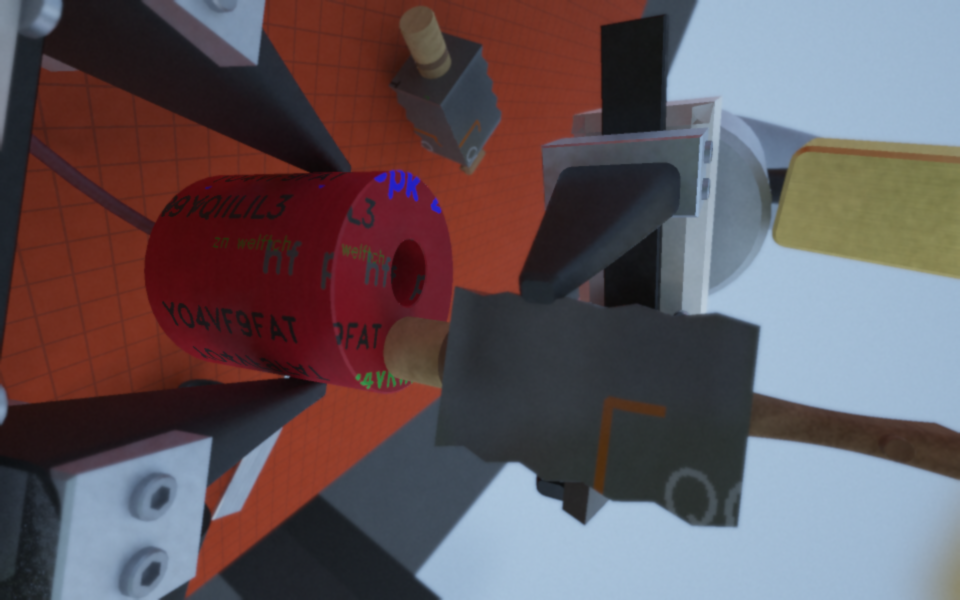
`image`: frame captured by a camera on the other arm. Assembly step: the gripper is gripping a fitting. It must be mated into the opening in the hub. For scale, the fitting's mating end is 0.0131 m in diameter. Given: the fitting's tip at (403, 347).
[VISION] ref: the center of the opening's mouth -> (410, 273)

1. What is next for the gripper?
Tilt the fitting's back end 8° away from the viewer, pivoting on its tip. Shift the fitting 15.7 mm toward the top of the picture and 1.0 mm away from the viewer. Then guide it straight in.
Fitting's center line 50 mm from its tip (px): (650, 393)
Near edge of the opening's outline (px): (392, 268)
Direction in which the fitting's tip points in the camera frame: [-0.86, -0.10, 0.50]
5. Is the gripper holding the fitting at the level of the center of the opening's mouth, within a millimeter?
Yes
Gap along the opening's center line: 0.9 mm
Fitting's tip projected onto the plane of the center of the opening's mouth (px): (399, 346)
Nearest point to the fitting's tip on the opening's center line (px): (414, 273)
